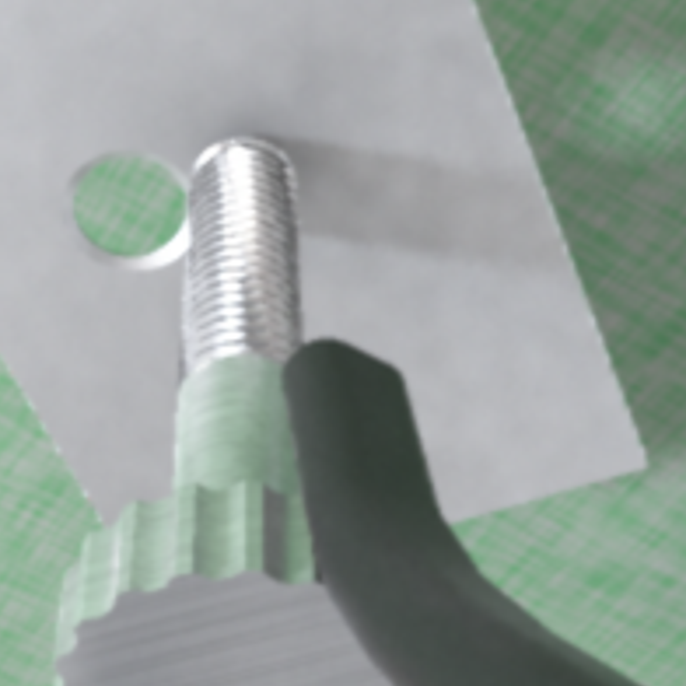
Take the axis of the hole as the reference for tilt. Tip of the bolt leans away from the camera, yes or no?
No
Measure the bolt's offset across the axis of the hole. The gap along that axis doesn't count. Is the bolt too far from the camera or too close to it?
Too close to the camera, by 5.2 mm.
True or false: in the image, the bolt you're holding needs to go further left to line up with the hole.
True
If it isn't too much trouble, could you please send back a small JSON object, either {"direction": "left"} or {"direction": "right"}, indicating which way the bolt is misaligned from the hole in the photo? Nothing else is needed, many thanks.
{"direction": "right"}
